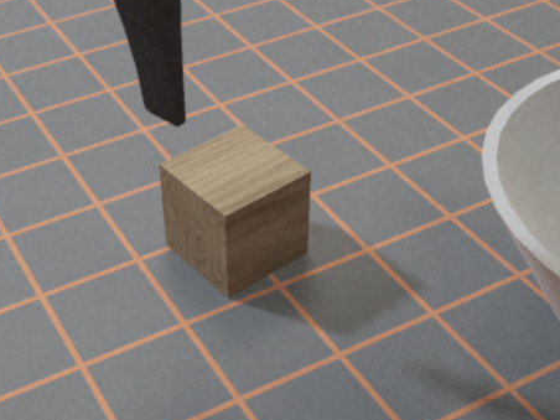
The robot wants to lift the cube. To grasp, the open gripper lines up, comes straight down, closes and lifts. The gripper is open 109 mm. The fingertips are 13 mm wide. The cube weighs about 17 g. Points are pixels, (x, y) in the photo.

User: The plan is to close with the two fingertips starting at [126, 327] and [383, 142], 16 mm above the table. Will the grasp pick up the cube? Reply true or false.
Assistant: true
